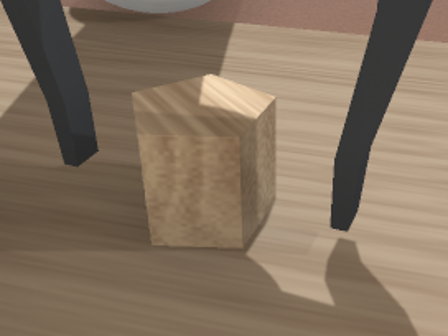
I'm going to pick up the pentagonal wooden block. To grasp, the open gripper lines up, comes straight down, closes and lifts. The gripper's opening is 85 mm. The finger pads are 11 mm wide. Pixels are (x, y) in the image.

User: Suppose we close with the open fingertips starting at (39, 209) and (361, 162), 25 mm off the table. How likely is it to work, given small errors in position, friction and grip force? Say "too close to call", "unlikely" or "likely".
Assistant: unlikely
